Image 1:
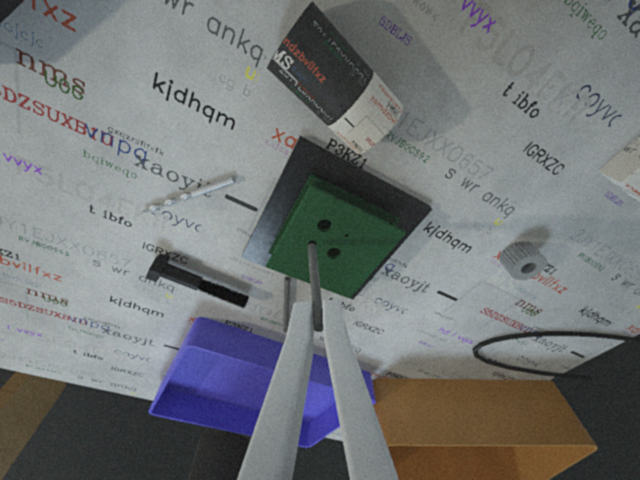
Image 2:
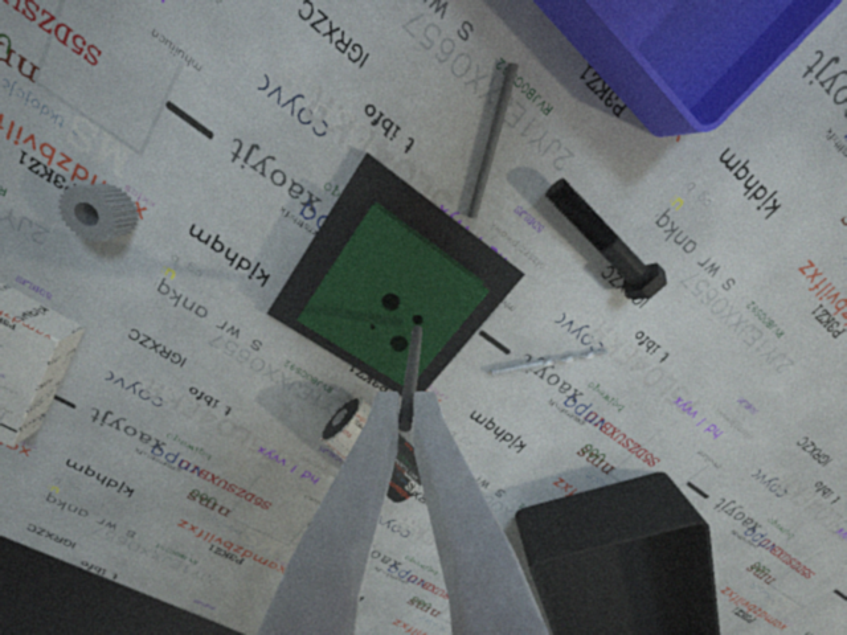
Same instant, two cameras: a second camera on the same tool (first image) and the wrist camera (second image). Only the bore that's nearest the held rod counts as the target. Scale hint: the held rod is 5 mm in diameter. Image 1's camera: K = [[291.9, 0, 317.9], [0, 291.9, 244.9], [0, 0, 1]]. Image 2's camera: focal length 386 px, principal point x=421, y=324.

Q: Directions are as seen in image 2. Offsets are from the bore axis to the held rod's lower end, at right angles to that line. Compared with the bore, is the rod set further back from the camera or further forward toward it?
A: Further back
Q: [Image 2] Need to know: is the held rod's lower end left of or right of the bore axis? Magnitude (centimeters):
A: 0.00 cm
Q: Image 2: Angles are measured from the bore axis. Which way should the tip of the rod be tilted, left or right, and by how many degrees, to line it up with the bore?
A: Left, 4 degrees
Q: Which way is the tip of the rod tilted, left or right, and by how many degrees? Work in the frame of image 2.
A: Right, 4 degrees
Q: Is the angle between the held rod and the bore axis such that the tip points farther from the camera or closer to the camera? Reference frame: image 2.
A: Closer
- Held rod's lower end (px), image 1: x=311, y=246
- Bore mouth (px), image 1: x=312, y=244
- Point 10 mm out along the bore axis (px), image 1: x=312, y=253
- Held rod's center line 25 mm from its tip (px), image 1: x=313, y=269
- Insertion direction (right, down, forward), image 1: [-0.01, -0.60, 0.80]
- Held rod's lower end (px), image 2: x=417, y=330
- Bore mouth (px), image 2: x=417, y=320
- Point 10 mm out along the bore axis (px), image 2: x=417, y=327
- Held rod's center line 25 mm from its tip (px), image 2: x=413, y=357
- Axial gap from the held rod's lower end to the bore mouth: 0.62 cm
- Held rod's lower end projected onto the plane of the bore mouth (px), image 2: x=417, y=325
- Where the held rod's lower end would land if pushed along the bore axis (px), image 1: x=311, y=241
